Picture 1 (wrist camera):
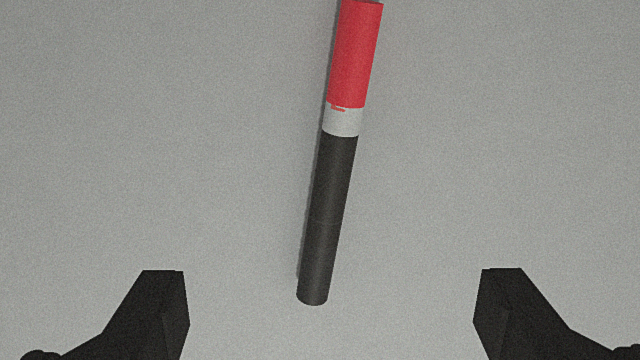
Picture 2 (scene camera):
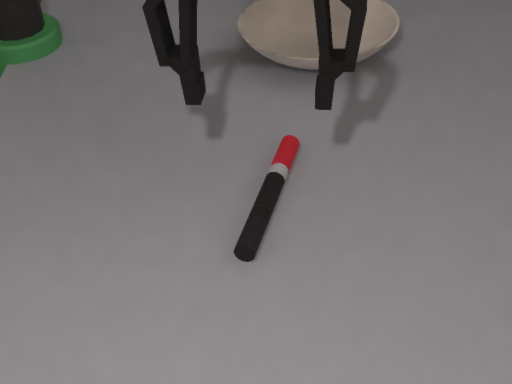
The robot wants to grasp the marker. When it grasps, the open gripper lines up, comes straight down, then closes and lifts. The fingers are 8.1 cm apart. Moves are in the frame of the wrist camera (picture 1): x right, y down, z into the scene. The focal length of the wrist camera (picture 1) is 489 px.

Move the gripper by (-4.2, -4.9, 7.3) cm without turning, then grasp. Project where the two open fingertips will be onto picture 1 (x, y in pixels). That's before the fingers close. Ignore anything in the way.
(134, 141) and (324, 141)

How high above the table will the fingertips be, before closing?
0.7 cm

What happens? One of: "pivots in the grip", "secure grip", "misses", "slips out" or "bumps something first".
bumps something first
